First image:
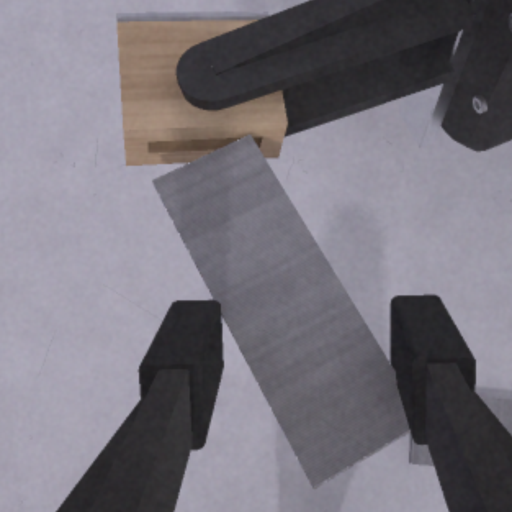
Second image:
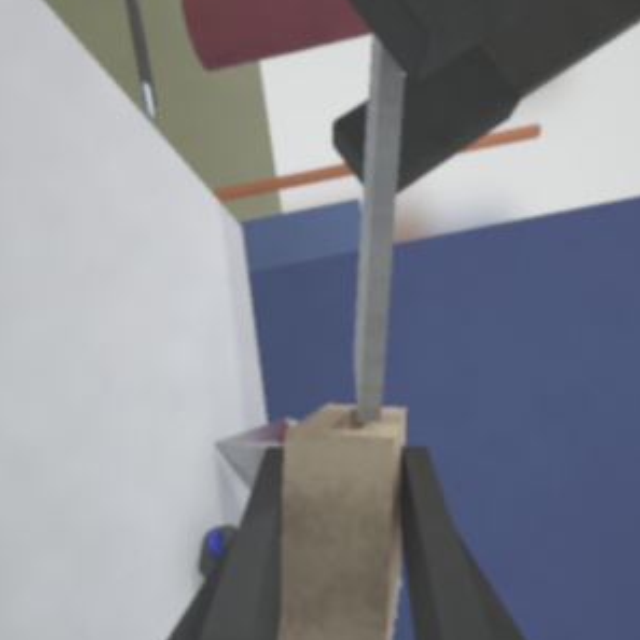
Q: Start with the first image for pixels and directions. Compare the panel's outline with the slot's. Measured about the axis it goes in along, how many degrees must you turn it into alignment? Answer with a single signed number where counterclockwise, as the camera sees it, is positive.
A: -10 degrees
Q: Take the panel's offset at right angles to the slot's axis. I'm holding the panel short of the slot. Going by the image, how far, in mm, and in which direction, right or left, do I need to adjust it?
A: 1 mm, right
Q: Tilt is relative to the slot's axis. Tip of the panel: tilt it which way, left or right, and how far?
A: 20° to the right
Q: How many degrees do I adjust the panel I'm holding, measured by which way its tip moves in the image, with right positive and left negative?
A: 20°
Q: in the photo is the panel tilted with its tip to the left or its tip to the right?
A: left
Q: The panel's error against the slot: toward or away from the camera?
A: Toward
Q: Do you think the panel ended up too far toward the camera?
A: Yes
